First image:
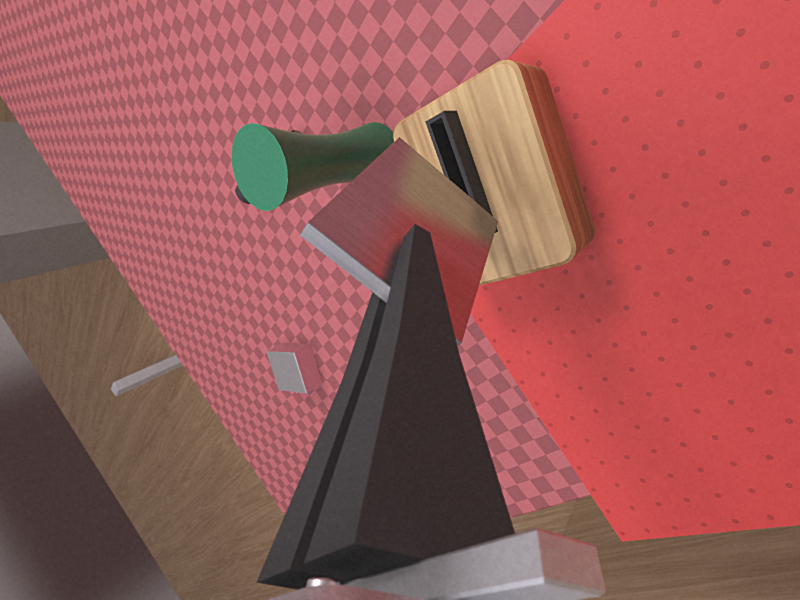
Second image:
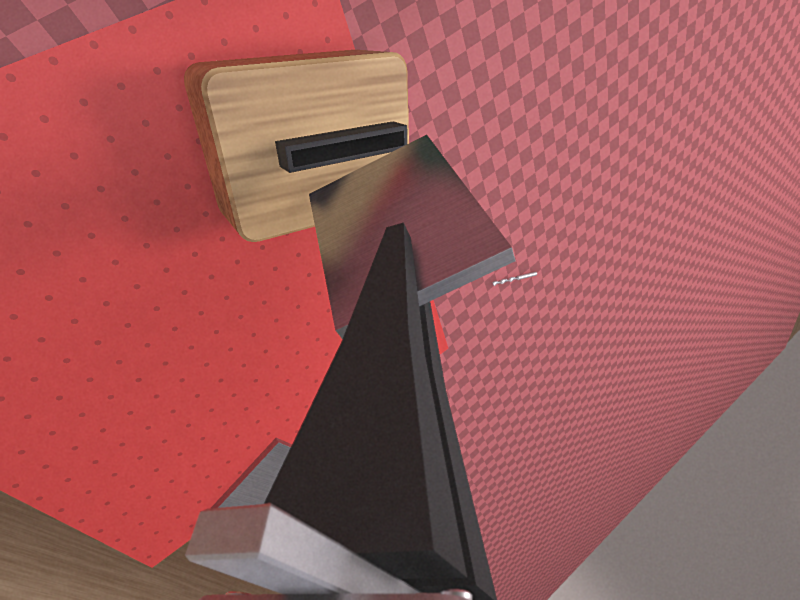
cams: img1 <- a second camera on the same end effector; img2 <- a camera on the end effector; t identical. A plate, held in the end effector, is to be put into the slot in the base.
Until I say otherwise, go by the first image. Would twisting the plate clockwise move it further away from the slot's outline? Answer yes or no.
No
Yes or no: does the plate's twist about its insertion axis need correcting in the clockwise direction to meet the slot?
Yes
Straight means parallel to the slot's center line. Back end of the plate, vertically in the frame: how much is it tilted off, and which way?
17°, down
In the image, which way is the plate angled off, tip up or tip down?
Tip up
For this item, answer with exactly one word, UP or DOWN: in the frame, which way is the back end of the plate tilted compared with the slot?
DOWN
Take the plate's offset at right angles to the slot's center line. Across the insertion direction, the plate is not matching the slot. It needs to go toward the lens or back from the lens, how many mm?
Back from the lens, 5.6 mm.
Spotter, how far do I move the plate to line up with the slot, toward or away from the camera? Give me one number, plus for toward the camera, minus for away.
-5.6 mm
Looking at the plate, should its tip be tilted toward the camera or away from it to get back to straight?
toward
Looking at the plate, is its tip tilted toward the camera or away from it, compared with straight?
away
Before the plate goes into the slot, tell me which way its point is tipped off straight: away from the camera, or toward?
Away
